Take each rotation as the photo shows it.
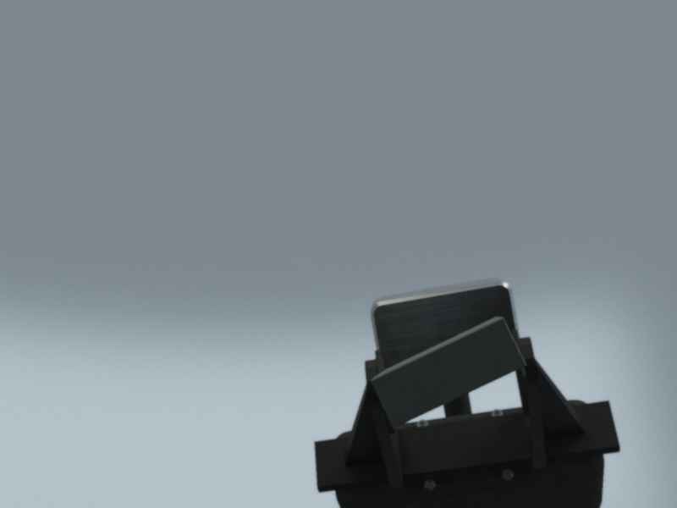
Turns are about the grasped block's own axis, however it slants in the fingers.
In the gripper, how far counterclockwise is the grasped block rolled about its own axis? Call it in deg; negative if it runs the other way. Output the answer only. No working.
17
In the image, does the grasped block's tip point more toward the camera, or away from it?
toward
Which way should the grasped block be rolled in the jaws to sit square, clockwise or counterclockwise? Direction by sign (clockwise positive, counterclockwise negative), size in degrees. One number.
17
